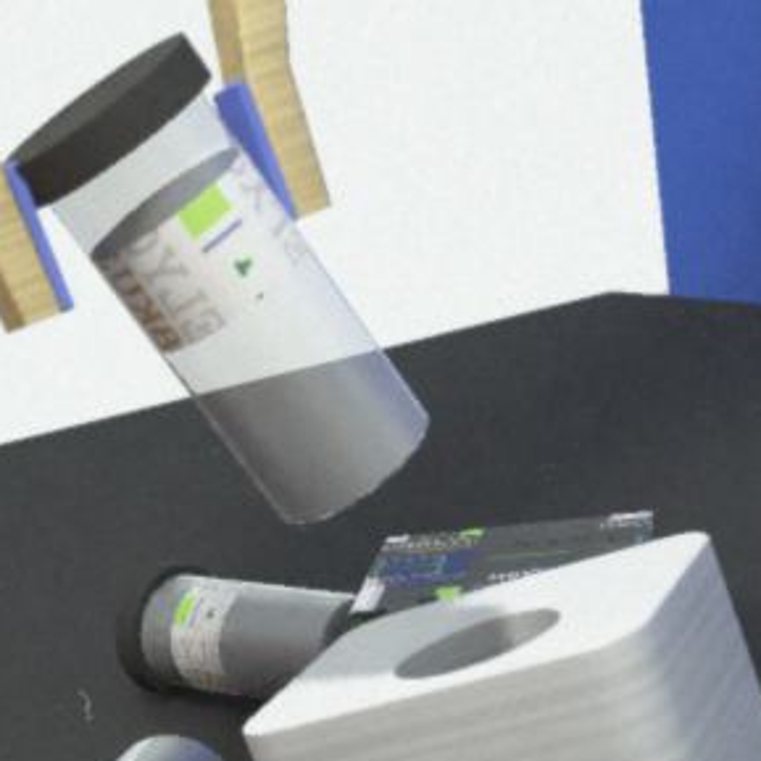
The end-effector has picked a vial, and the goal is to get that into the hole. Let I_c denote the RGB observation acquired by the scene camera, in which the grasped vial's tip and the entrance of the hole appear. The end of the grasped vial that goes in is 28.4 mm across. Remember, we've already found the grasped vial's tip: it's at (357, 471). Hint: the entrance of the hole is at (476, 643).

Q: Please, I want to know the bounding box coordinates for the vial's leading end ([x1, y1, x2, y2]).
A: [292, 421, 424, 522]
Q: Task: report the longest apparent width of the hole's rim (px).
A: 177 px
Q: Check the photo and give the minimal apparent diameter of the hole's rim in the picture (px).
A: 39 px
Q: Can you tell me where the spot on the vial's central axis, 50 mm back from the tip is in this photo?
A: (172, 214)
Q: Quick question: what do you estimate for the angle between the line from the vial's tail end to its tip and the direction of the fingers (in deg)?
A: 18°
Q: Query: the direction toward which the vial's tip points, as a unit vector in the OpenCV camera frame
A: [0.56, 0.74, 0.38]
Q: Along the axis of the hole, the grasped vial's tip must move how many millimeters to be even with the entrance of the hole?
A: 34 mm
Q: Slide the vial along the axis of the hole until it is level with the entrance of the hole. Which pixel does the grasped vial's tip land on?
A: (429, 664)
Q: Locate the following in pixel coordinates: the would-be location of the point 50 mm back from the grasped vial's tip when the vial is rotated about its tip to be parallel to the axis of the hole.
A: (244, 169)
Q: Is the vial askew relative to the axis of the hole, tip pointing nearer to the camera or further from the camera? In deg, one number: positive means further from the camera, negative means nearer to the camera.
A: 11
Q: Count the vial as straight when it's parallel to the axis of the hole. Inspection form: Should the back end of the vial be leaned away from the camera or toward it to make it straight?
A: The back end should be leaned 11° away from the camera.
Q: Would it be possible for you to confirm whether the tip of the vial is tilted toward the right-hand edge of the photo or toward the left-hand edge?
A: It is tilted toward the right-hand edge.
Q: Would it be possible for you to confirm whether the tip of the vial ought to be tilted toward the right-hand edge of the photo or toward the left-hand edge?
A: It ought to be tilted toward the left-hand edge.
